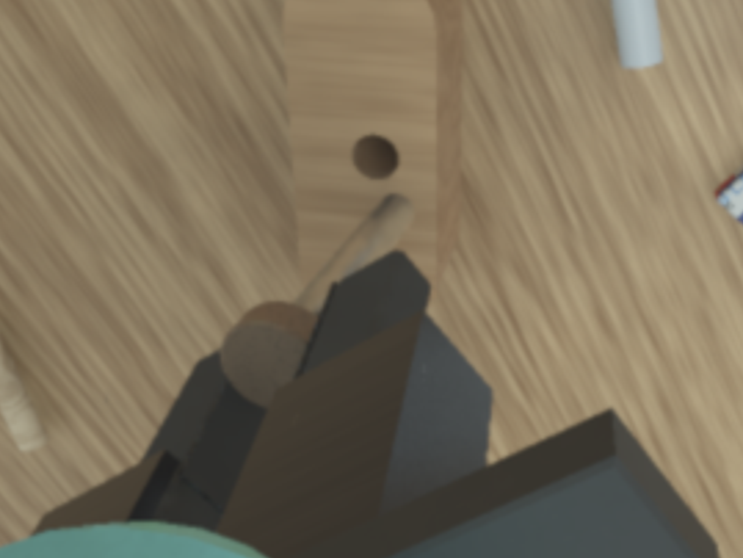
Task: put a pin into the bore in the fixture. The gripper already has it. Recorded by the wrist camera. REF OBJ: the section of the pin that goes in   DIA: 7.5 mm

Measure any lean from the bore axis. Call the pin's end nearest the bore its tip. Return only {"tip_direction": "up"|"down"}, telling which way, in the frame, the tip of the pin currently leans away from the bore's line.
{"tip_direction": "up"}

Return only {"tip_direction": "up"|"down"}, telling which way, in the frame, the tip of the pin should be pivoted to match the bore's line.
{"tip_direction": "down"}

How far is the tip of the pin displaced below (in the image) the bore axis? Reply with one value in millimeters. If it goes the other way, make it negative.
9.5

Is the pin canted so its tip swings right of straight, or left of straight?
Right
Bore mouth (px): [375, 157]
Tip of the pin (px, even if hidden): [397, 209]
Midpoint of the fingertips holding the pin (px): [312, 323]
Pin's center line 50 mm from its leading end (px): [285, 350]
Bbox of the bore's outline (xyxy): [351, 134, 399, 180]
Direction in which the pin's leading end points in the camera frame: [0.17, -0.44, 0.88]
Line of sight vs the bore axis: 24.2°
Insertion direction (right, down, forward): [0.07, -0.40, 0.91]
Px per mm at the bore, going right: 4.9
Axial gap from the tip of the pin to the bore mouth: 3.7 mm
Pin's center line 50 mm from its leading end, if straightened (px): [317, 336]
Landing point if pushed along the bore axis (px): [402, 202]
